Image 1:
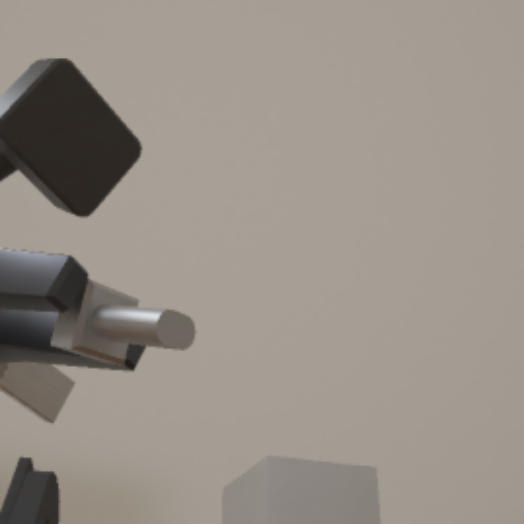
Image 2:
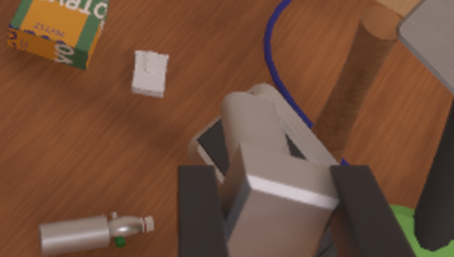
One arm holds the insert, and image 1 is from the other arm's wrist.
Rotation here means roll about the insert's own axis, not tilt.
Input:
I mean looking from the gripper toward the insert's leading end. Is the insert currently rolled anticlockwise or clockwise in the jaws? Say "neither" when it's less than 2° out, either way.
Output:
Clockwise

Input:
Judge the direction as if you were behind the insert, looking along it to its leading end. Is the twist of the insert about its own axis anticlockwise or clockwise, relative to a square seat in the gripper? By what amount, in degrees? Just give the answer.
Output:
18° clockwise

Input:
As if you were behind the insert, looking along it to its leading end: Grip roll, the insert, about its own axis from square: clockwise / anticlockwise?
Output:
Clockwise

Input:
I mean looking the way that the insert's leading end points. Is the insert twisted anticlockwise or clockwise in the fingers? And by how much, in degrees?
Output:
18° clockwise
